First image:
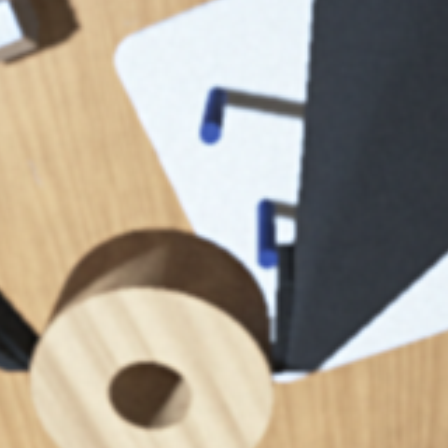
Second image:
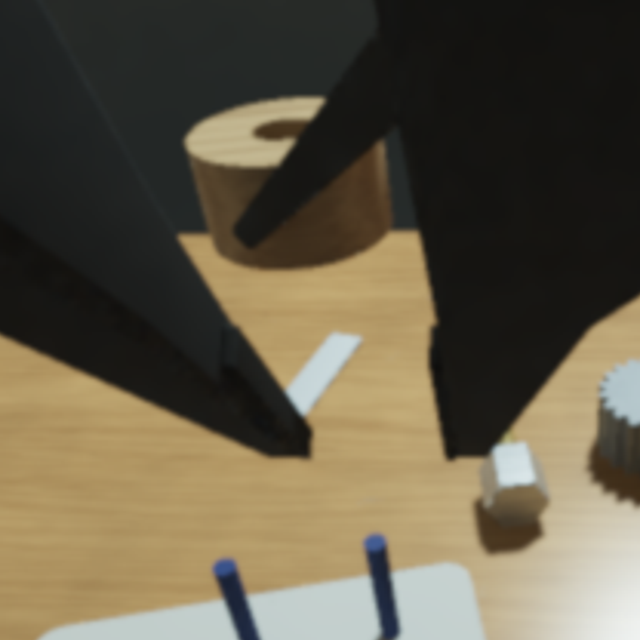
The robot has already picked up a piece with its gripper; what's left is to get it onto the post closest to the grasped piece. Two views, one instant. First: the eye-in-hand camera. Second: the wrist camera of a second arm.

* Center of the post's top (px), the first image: [210, 134]
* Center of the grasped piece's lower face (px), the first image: [163, 325]
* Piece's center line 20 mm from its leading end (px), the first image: [150, 396]
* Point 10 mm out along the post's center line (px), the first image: [207, 147]
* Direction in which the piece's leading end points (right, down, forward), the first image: [0.01, -0.56, 0.83]
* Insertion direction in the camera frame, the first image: [0.01, -0.56, 0.83]
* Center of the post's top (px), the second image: [374, 541]
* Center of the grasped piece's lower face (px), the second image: [303, 229]
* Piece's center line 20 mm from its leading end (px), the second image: [284, 129]
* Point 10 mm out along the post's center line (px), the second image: [370, 514]
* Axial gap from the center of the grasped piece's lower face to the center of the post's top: 86.2 mm
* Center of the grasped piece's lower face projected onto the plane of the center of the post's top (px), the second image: [361, 531]
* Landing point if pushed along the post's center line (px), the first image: [198, 152]
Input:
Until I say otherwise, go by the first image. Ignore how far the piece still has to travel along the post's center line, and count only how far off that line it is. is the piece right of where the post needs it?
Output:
no
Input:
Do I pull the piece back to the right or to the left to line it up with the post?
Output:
right
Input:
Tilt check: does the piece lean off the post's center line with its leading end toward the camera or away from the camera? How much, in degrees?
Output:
0°
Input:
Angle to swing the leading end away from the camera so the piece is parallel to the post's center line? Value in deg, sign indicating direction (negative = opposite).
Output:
0
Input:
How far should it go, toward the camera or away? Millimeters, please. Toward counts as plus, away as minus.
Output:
+5.4 mm
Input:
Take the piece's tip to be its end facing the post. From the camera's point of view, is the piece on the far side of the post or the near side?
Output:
The far side
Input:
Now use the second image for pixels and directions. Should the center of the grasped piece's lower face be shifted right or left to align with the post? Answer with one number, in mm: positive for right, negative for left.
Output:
3.0
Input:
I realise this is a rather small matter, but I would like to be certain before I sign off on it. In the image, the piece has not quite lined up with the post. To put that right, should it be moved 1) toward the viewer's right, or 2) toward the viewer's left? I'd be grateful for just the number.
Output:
1
